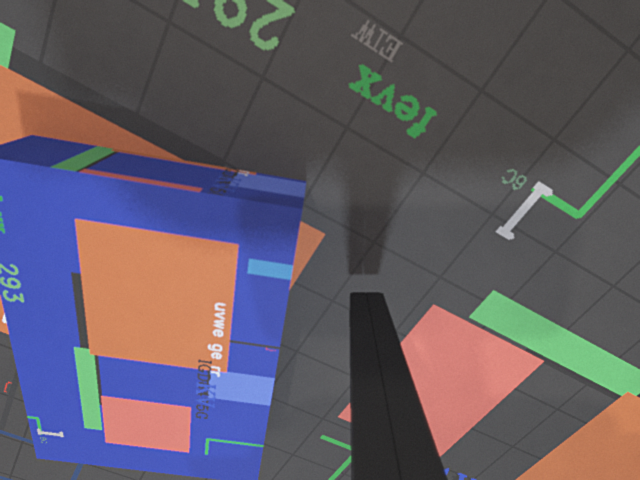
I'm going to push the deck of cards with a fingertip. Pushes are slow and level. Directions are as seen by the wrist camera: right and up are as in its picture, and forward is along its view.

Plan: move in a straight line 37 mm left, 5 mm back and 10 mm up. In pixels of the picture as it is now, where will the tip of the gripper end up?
[206, 259]

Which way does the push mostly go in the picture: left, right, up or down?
left

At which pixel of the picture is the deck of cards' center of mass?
[159, 332]

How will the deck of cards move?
It slides, and turns counterclockwise by about 20° (seen from above).
